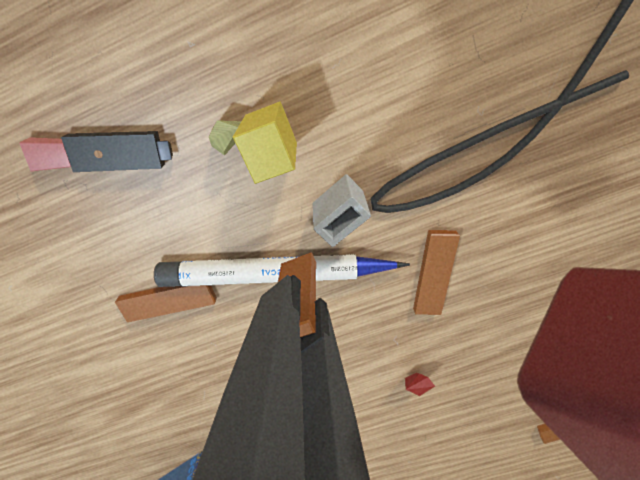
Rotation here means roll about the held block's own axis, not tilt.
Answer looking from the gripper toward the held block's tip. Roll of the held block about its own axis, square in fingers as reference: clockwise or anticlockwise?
Clockwise
